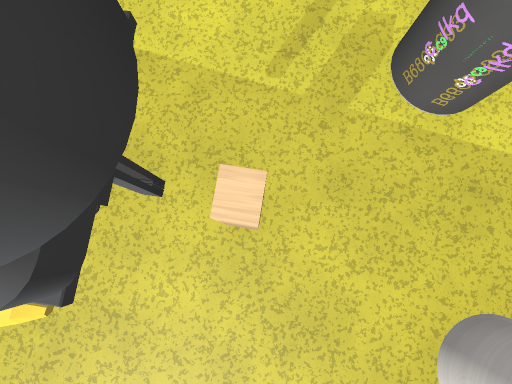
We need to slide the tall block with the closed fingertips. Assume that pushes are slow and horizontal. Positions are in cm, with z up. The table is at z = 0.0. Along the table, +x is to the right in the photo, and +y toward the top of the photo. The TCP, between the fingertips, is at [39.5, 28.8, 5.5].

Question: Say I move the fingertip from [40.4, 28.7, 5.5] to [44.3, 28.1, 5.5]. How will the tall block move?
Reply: It starts to tip over.
